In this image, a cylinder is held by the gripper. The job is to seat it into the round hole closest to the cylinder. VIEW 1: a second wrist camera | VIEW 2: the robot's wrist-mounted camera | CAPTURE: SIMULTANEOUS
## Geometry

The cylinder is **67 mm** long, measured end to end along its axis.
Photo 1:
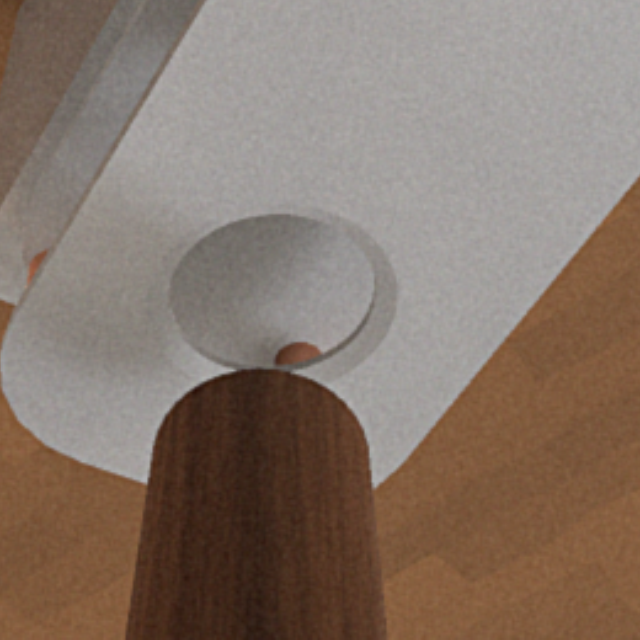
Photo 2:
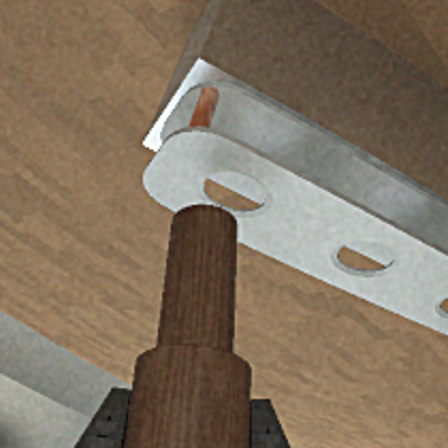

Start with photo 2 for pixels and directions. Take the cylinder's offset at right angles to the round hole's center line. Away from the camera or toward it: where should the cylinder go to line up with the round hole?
Away from it
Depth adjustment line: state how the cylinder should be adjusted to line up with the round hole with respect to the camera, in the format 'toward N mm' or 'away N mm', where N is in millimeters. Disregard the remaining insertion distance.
away 0.7 mm
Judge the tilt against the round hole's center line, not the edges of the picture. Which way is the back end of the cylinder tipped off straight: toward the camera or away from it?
The back end is tipped toward the camera.
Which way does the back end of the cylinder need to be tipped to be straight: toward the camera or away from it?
The back end needs to be tipped away from the camera.
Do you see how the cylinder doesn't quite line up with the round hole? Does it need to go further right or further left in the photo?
It needs to go further right.
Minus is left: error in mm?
-5.3 mm
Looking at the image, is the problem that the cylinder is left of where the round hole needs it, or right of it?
It's left of it.
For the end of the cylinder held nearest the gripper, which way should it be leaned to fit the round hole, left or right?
left
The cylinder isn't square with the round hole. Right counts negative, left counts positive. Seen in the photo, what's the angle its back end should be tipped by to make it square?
10°
